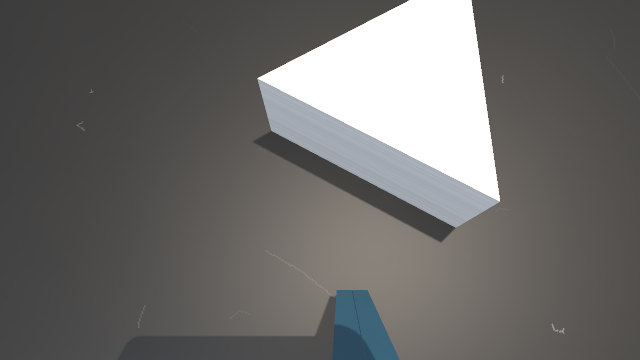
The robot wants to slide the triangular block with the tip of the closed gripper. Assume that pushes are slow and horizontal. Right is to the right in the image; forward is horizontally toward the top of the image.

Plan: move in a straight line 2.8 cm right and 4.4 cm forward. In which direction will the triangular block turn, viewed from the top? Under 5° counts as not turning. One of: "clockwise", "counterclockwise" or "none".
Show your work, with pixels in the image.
The push goes from (351, 308) to (429, 172).
In the image, it goes mostly up.
The center of mass is at (396, 106). Projected to the push's height, it's at (389, 123).
The push's line passes right of the center of mass.
Pushing up, right of the center of mass, turns it counterclockwise.
Answer: counterclockwise
